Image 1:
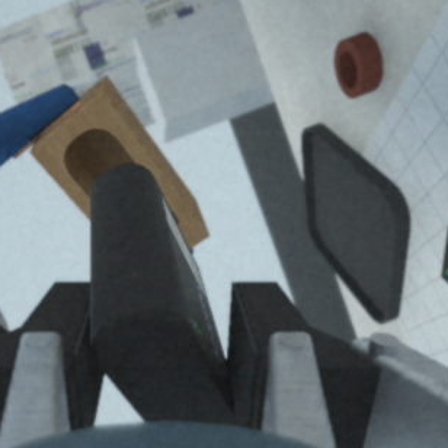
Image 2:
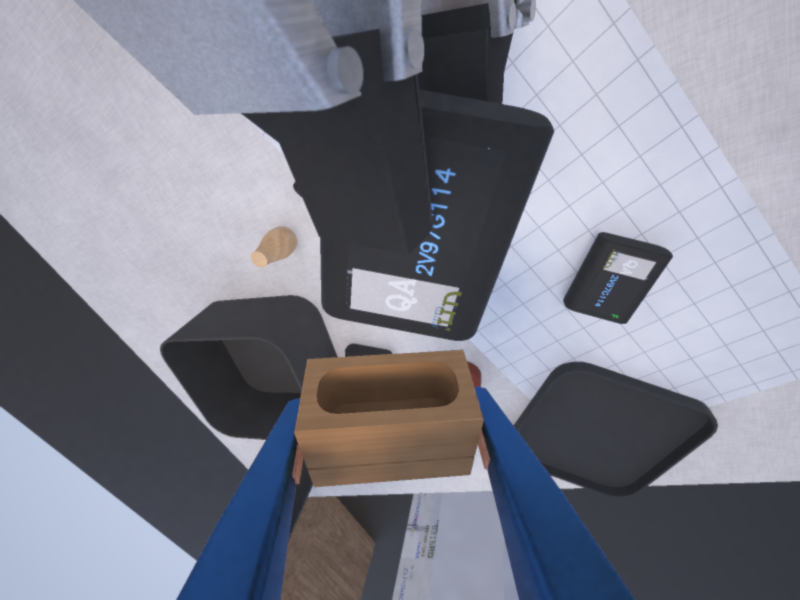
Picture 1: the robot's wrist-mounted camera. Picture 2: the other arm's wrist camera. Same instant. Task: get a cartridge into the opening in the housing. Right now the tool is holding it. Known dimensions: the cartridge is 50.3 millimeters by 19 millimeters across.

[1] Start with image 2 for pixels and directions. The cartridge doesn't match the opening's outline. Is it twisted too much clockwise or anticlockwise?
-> clockwise
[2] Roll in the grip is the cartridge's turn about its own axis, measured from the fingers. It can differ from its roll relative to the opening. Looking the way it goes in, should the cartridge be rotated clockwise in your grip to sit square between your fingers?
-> Yes
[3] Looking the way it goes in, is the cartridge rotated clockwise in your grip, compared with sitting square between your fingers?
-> No
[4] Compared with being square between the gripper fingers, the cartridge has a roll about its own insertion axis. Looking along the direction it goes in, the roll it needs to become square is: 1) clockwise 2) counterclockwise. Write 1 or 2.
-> 1
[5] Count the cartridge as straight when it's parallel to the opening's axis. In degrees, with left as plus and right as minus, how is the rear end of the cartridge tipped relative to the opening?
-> -8.1°
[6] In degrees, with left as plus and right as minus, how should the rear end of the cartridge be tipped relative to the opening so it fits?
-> +8.1°
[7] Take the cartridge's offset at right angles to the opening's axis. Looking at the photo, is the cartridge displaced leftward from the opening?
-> No
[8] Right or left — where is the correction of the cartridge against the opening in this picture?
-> Left
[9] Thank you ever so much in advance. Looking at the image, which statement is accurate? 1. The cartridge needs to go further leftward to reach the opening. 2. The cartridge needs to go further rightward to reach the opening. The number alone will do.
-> 1
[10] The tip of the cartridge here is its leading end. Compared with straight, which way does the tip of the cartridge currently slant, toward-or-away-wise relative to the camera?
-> Away from the camera
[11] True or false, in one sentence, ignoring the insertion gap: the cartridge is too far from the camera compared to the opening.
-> True, it is too far from the camera.
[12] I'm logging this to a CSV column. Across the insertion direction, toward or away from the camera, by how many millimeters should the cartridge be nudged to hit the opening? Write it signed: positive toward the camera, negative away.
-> 5.0
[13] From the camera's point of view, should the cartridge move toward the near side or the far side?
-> Toward the near side.
